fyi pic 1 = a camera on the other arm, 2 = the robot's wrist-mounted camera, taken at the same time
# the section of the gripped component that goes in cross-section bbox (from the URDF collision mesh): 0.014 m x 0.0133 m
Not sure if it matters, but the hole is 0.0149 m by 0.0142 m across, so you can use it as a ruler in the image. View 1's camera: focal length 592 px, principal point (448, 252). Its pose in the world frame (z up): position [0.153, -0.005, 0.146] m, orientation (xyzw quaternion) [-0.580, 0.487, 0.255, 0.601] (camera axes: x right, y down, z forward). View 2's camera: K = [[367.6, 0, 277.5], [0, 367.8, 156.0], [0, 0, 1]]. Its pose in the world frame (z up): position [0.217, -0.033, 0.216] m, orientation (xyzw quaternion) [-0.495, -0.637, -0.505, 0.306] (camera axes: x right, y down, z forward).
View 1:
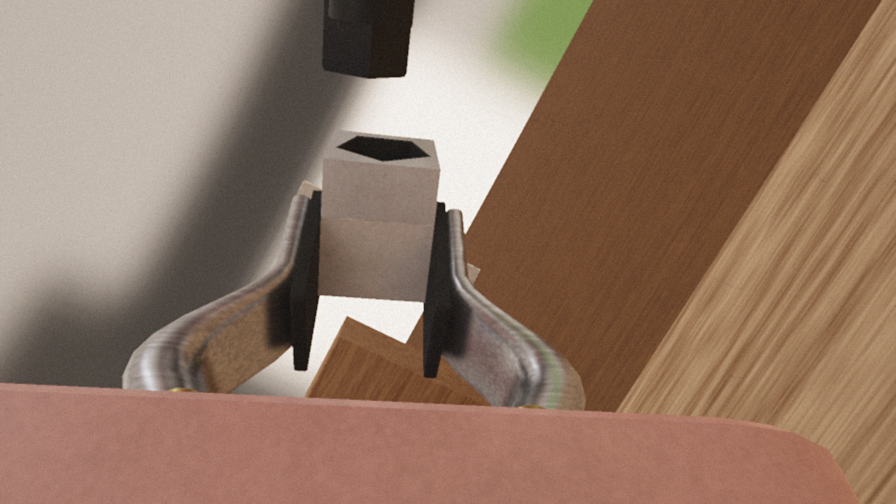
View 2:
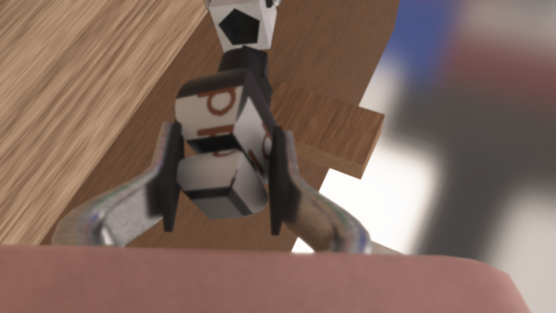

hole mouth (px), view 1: (383, 148)
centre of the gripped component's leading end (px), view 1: (363, 71)
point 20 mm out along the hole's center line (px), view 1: (393, 21)
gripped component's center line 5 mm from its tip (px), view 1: (365, 40)
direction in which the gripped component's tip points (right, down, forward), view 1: [-0.12, 0.90, 0.41]
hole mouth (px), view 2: (240, 28)
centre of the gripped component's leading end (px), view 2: (251, 60)
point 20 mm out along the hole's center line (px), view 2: (230, 65)
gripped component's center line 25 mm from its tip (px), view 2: (239, 112)
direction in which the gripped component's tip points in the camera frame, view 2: [0.10, -0.80, 0.59]
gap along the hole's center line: 11.1 mm
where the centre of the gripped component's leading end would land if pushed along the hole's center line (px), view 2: (255, 41)
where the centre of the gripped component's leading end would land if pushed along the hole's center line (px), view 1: (359, 136)
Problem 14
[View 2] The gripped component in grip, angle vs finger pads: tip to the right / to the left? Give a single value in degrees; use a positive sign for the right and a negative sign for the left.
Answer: 8
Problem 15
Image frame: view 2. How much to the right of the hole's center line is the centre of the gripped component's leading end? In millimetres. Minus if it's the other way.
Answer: 6.5
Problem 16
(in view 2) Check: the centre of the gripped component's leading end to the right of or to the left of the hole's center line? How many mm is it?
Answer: 6.5 mm right
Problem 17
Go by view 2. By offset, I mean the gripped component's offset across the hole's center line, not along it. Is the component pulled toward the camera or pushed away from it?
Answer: pushed
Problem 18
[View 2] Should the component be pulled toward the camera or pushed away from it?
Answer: pulled
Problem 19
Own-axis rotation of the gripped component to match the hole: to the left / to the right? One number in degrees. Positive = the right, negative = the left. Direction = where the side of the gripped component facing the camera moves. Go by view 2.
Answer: 9
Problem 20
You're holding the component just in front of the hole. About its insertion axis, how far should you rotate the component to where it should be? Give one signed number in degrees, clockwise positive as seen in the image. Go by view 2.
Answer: +9°
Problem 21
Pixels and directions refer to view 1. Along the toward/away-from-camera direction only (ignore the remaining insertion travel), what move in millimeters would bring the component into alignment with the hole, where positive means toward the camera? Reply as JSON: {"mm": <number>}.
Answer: {"mm": 5.9}
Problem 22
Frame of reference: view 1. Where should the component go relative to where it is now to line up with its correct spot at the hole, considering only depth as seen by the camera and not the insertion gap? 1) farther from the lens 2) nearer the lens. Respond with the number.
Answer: 2
